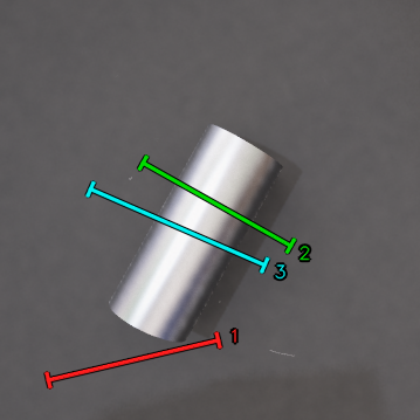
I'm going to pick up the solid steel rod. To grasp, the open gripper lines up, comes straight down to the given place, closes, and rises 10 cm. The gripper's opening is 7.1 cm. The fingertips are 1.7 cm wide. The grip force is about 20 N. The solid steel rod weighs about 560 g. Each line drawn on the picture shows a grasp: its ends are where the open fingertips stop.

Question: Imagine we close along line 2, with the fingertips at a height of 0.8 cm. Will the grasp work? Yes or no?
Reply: Yes
